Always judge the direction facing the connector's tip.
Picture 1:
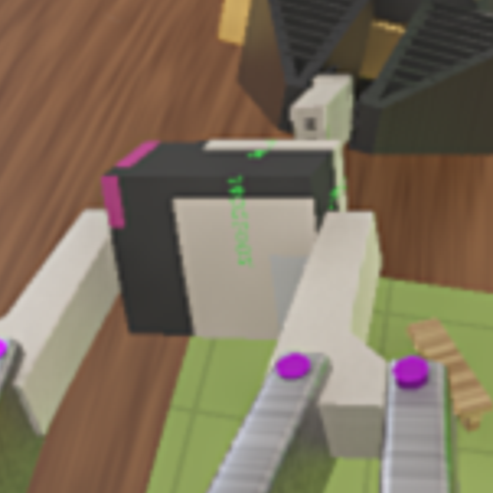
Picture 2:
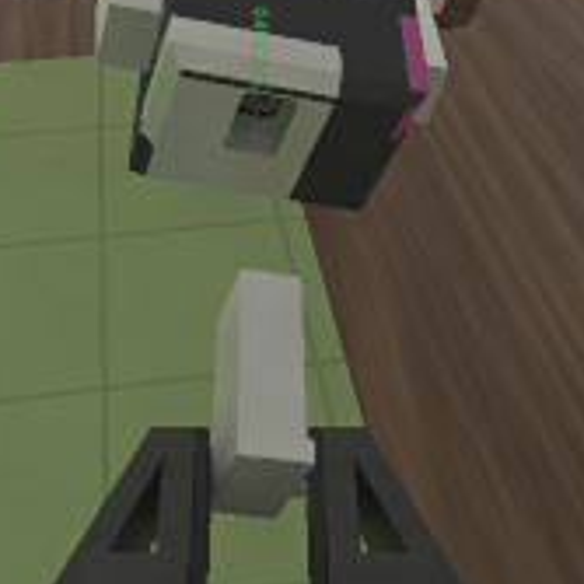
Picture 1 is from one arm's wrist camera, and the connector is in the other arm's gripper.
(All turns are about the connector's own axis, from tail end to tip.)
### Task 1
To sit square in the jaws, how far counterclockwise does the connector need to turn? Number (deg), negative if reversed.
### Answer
-15
